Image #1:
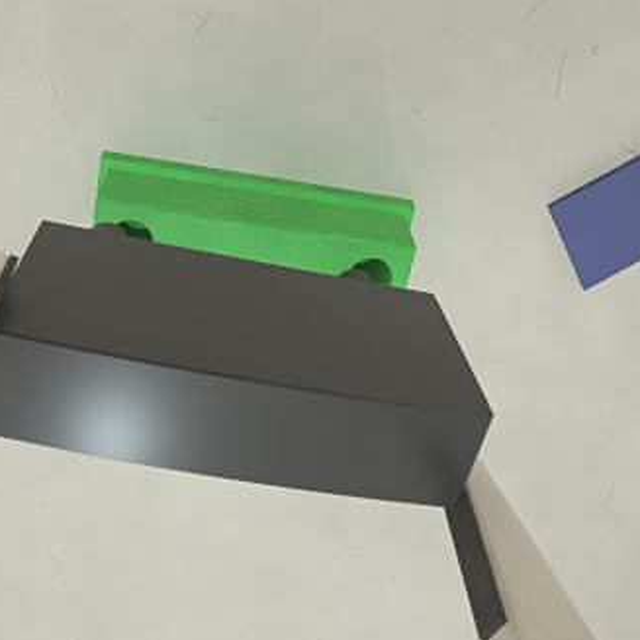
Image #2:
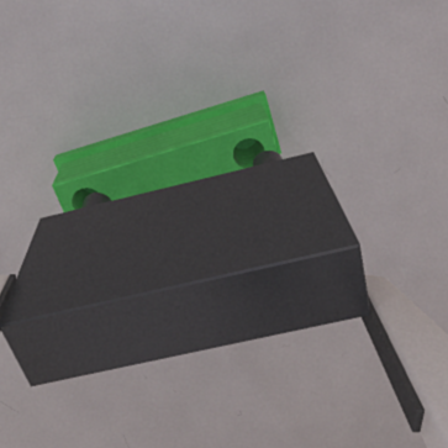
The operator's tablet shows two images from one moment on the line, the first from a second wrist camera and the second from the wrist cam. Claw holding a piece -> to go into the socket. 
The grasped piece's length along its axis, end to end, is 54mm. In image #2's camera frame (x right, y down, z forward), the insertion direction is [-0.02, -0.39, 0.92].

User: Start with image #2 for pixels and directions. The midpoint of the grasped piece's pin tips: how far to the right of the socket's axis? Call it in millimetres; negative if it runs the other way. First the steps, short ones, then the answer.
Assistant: Leading end at (181, 184), socket at (167, 178)
Gap along the axis ≈ 5.1 mm
Pushed straight in, it lands at (181, 176)
Its miss has a component of 14.5 px to the right
Scale that way ≈ 3.62 px/mm
Offset = 14.5 / 3.62 = 4.0 mm
Answer: 4.0
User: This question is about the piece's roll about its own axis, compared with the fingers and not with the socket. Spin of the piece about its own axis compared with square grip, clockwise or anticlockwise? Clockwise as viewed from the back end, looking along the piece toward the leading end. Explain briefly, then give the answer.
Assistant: Across its leading end, its midline runs from (84, 207) to (282, 159)
Square in the fingers, that would run from (79, 184) to (283, 183)
So it's rolled about 15° anticlockwise
Answer: anticlockwise
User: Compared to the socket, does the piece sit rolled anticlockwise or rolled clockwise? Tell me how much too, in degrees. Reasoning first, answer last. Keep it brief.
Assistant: Across its leading end, its midline runs from (84, 207) to (282, 159)
Matched to the socket, that would run from (86, 211) to (281, 155)
So it's rolled about 3° clockwise
Answer: clockwise, 3 degrees
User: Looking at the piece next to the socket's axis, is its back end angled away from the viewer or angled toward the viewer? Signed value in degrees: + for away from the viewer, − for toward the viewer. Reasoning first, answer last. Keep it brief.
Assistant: Leading end at (181, 184)
50 mm back along its center line: (184, 305)
If it were straight, that would be at (185, 291)
The difference has a component of 15.1 px away from the viewer
At about 4.39 px/mm, that's 15.1 / 4.39 = 3.4 mm
Its back end leans asin(3.4 / 50) = 4° that way, so its leading end points toward the viewer
Answer: 4
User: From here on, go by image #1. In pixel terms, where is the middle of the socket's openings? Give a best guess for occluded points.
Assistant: (251, 260)
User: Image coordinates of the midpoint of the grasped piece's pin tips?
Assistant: (231, 265)
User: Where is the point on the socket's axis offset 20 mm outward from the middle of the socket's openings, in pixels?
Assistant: (251, 312)
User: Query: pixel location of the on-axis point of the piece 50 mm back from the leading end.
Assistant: (234, 413)
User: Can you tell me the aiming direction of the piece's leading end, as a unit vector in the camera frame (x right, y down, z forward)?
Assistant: [-0.02, -0.34, 0.94]
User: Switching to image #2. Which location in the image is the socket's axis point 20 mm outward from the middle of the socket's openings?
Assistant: (166, 210)
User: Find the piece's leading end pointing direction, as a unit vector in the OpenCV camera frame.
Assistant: [-0.01, -0.45, 0.89]
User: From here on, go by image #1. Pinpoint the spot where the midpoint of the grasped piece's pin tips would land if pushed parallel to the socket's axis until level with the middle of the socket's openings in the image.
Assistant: (232, 253)
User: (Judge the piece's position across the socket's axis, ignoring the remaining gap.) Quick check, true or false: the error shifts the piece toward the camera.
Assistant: True
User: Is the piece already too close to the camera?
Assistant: Yes
